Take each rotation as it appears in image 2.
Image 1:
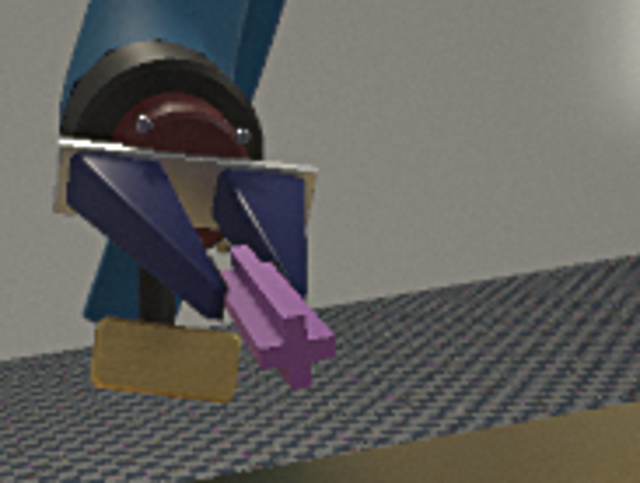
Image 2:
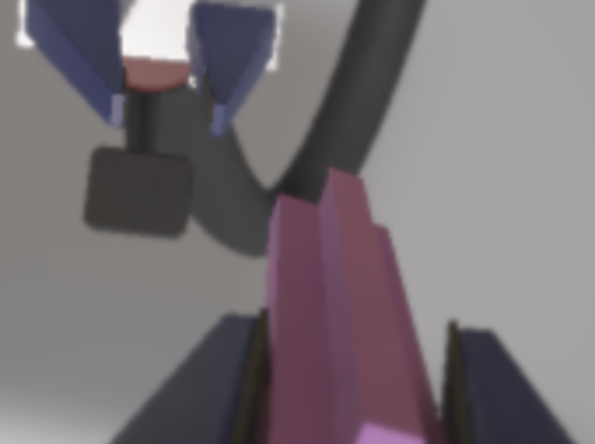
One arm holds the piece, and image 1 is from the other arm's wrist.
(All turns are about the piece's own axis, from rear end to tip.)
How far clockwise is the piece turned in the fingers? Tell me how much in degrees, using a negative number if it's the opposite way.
+16
